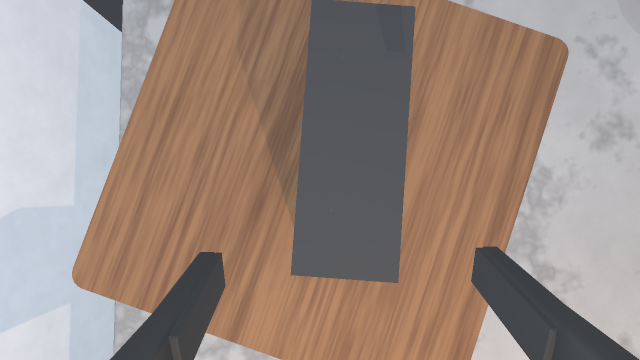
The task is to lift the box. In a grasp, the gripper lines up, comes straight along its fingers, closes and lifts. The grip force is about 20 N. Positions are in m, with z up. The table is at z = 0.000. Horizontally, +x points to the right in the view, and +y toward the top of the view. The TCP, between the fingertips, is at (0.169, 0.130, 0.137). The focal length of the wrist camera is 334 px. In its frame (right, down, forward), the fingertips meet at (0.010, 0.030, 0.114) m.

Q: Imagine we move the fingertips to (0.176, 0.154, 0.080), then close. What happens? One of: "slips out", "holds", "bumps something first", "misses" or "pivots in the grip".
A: holds

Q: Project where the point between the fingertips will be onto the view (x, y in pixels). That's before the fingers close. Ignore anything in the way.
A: (351, 196)
